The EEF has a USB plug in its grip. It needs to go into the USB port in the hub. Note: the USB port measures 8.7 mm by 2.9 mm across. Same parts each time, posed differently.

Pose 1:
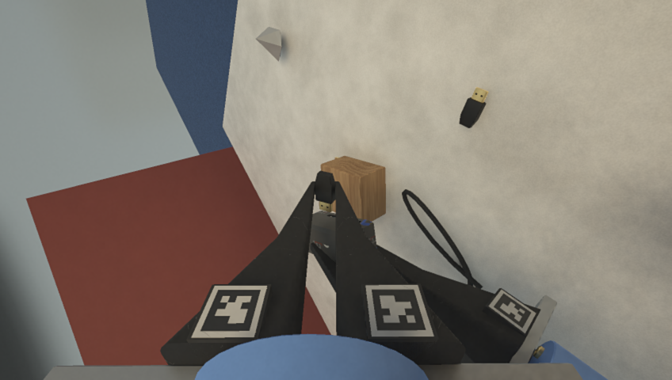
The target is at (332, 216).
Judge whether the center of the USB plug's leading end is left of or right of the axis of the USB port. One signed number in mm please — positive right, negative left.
-3.3
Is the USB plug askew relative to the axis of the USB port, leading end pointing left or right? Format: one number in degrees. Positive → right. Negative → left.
-7
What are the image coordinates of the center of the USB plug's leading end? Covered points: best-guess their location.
(325, 210)
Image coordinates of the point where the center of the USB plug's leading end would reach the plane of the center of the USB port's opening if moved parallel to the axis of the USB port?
(327, 218)

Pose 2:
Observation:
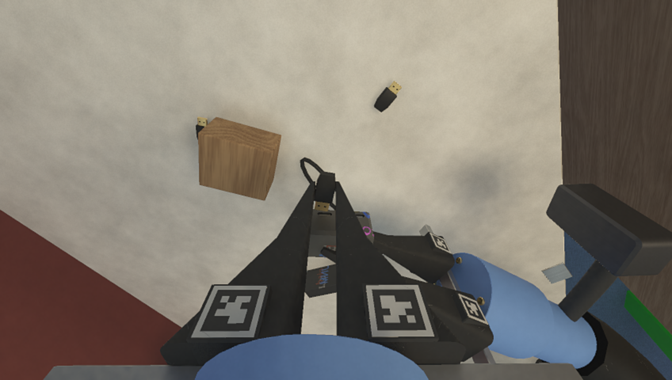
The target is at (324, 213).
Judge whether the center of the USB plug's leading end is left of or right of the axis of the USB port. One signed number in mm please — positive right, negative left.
-2.2
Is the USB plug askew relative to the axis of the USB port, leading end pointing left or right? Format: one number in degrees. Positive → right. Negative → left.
-6
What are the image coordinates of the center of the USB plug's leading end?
(321, 209)
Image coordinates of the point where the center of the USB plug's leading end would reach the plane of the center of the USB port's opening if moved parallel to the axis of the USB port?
(321, 212)

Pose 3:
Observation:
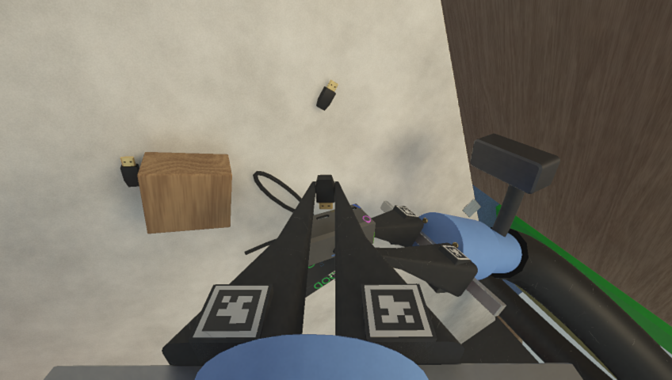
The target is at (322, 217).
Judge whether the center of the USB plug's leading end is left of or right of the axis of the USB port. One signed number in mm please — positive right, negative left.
2.1
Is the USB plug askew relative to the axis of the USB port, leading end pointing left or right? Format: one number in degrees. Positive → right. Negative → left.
1
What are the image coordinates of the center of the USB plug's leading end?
(325, 208)
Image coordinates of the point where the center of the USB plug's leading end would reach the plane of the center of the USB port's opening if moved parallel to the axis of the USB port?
(326, 216)

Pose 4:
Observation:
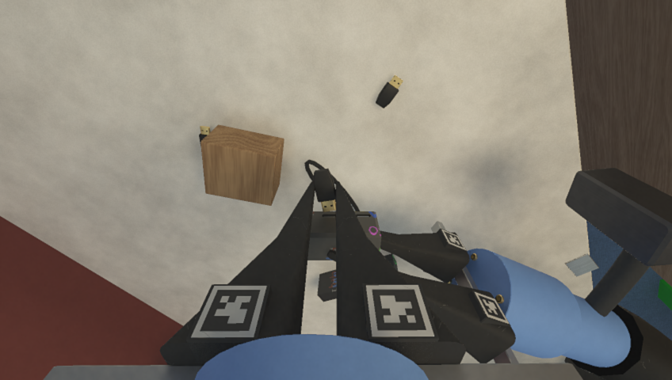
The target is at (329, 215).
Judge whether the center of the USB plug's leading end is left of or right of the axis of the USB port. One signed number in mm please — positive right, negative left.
0.3
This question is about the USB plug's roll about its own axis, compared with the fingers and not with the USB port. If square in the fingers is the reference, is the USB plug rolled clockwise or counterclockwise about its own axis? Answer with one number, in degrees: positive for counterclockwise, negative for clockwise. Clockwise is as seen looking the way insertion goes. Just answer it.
-4
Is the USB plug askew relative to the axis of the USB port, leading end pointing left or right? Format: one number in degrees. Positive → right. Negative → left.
11
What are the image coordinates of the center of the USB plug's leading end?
(329, 210)
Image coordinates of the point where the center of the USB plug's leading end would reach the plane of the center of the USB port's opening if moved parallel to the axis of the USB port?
(329, 213)

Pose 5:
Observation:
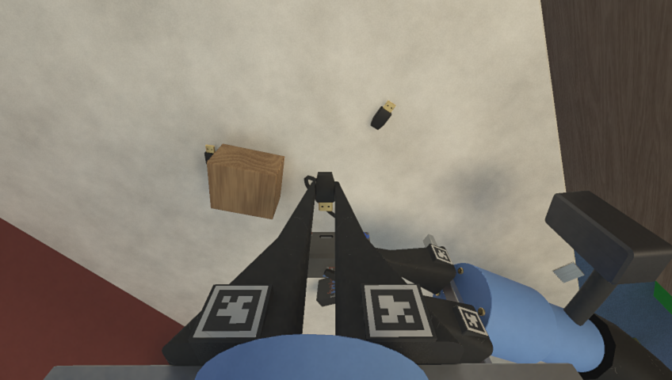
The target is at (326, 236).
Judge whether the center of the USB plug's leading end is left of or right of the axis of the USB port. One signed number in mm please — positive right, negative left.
0.0
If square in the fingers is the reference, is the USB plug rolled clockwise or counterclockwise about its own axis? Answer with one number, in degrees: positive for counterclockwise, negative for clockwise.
0
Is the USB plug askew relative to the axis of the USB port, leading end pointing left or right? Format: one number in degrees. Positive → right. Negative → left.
0
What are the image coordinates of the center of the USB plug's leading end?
(325, 210)
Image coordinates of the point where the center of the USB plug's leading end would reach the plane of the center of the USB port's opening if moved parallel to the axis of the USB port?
(326, 236)

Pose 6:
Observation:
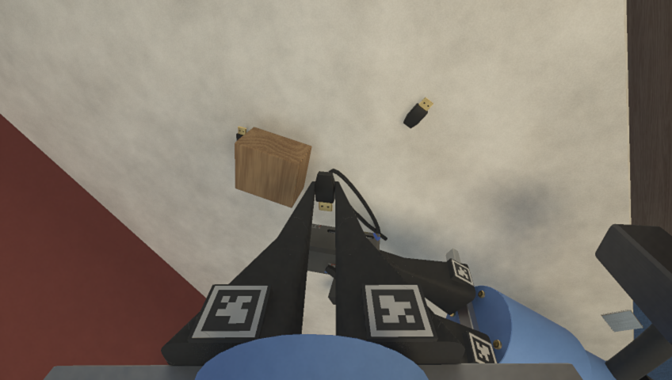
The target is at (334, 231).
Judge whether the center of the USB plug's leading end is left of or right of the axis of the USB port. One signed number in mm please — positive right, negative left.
-5.6
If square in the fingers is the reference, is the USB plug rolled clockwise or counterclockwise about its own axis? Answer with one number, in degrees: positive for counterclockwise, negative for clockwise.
-12
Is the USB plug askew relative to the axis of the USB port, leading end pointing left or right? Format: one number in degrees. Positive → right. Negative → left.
2
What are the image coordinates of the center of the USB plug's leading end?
(325, 210)
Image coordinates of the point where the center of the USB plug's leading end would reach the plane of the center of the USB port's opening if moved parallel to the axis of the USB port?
(325, 225)

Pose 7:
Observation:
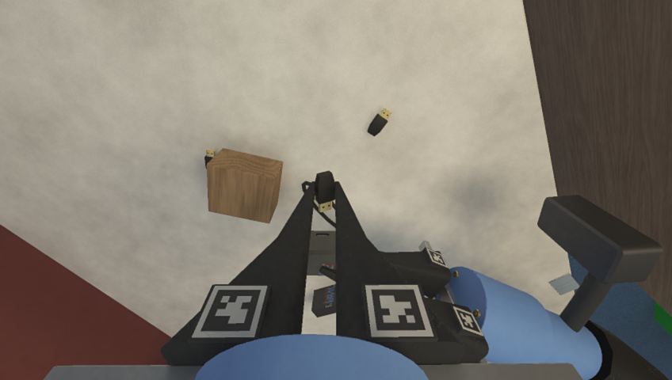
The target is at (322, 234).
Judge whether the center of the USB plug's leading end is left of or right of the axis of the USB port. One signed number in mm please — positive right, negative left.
1.8
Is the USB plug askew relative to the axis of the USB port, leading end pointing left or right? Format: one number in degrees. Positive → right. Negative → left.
1
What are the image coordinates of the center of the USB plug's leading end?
(325, 210)
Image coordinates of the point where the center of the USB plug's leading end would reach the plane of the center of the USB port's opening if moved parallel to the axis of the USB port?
(325, 238)

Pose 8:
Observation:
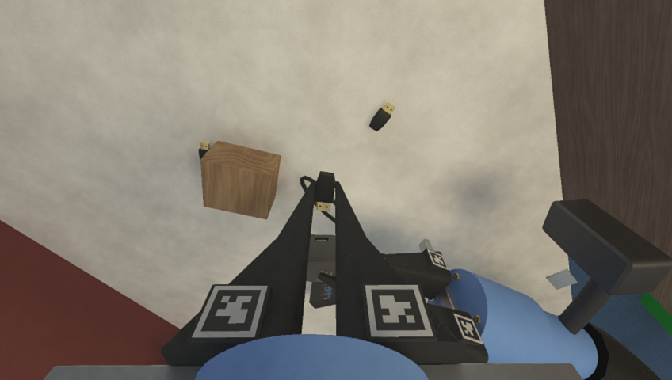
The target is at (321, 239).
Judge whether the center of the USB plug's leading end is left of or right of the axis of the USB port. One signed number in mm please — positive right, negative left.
0.8
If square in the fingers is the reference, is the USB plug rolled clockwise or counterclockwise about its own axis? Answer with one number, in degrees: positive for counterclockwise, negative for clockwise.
-5
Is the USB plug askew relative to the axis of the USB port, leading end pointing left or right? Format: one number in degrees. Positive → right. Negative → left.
-4
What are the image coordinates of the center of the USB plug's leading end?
(323, 209)
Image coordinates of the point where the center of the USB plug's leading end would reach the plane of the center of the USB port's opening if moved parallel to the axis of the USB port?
(322, 234)
